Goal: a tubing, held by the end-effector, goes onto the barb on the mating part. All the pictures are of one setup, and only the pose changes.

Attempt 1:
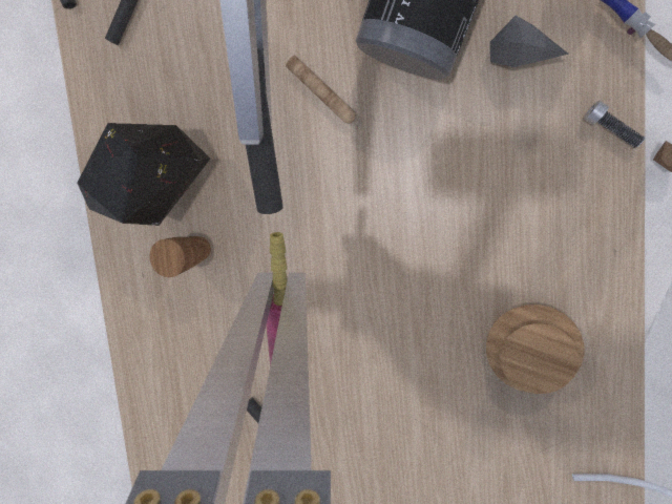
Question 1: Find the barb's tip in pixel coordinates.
[276, 234]
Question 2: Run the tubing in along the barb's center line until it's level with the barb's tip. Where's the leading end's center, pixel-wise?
[272, 235]
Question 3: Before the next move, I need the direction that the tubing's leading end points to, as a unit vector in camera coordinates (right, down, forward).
[0.08, 0.87, 0.48]
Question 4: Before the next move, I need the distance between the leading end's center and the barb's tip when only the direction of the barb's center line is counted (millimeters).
10.1

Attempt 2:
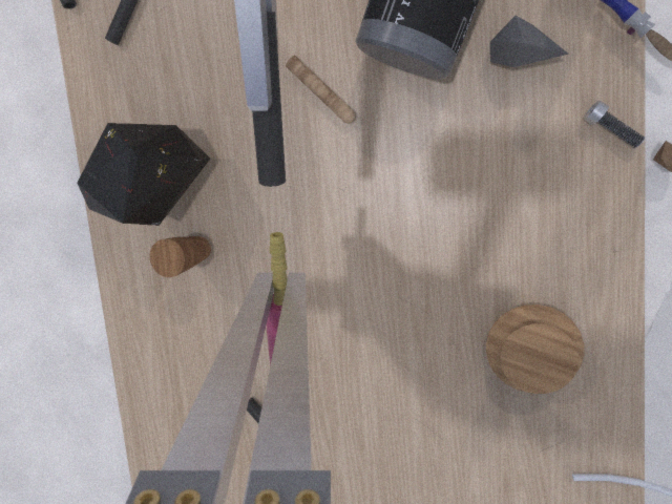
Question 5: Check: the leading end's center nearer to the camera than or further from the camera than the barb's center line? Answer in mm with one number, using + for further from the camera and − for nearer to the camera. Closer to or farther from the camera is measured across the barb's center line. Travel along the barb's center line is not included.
0.0
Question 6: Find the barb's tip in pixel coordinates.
[276, 234]
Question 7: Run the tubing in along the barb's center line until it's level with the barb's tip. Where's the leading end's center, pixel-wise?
[276, 234]
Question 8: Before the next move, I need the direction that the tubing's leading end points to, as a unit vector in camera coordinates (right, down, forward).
[0.01, 0.87, 0.48]
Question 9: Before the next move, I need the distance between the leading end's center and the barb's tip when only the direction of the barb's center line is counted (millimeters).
20.2

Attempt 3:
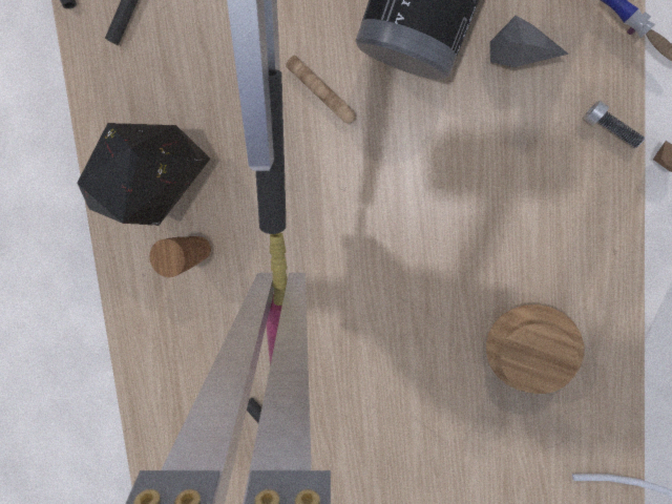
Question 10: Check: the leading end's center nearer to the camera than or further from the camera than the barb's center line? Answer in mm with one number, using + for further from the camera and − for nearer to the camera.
-5.7
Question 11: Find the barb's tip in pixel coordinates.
[276, 234]
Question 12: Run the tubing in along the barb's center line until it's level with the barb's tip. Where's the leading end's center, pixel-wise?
[274, 242]
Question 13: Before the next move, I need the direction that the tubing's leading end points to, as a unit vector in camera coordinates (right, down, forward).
[-0.04, 0.80, 0.60]
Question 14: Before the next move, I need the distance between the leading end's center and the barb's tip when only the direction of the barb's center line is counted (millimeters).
6.0

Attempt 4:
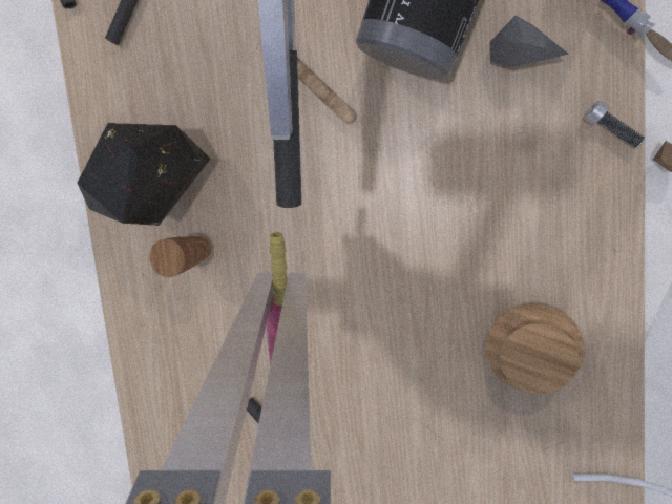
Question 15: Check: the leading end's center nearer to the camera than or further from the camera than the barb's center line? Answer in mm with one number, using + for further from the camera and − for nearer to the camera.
6.7
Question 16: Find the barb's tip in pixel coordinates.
[276, 234]
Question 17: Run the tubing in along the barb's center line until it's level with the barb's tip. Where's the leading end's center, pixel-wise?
[290, 226]
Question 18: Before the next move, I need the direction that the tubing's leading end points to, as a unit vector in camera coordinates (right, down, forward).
[0.00, 0.92, 0.39]
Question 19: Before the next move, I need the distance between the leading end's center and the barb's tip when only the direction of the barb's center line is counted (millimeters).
8.7

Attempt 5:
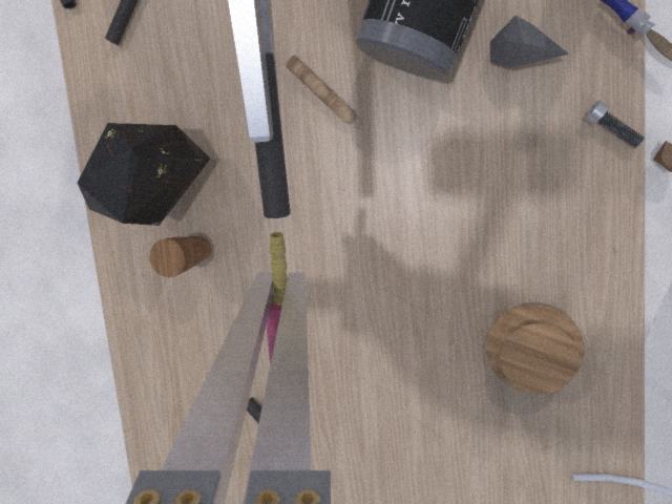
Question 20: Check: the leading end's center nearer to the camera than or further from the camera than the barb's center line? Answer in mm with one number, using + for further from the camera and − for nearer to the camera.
-3.1
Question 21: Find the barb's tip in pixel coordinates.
[276, 234]
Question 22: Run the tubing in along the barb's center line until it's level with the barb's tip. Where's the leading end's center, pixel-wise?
[279, 238]
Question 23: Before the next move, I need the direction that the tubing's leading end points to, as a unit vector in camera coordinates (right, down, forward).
[0.07, 0.95, 0.31]
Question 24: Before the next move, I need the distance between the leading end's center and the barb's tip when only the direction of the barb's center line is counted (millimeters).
9.0

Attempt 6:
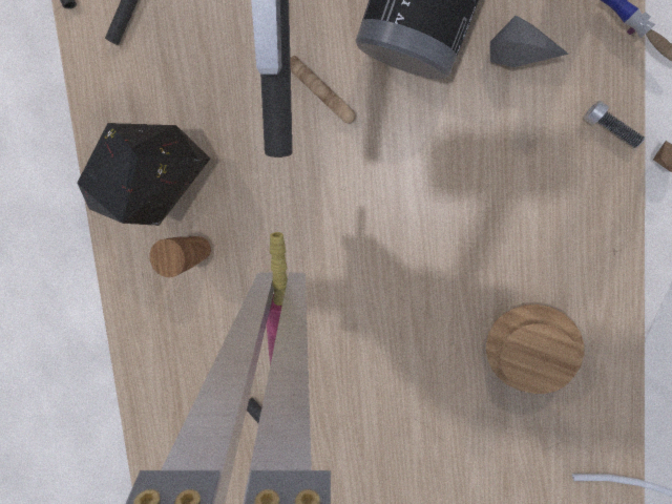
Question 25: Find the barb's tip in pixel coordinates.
[276, 234]
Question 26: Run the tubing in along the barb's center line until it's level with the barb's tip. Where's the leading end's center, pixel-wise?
[284, 234]
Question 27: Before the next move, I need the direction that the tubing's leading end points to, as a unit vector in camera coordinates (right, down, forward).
[-0.02, 0.89, 0.45]
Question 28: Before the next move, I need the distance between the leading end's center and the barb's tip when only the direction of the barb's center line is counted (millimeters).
30.0

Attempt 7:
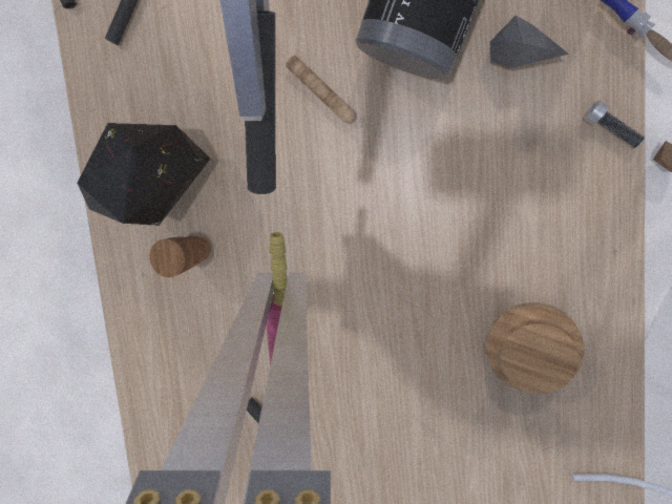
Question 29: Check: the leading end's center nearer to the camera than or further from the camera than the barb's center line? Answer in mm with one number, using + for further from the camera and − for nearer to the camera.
-7.6
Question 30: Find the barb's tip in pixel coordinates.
[276, 234]
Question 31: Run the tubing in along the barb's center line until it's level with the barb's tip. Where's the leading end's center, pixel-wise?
[266, 245]
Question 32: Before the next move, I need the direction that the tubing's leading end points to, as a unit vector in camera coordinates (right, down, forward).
[-0.07, 0.84, 0.54]
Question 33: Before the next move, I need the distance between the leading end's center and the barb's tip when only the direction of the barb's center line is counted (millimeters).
21.0

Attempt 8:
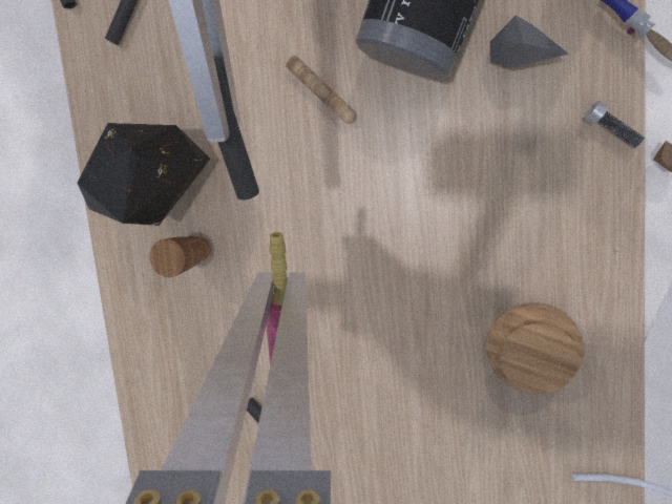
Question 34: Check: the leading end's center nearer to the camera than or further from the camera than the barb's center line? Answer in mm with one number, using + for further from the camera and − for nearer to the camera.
25.6
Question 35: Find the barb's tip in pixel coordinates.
[276, 234]
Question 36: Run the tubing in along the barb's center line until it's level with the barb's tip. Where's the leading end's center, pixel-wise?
[249, 208]
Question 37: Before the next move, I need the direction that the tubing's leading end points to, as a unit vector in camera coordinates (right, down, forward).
[0.19, 0.80, 0.56]
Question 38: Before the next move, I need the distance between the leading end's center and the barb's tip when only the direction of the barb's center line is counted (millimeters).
6.2
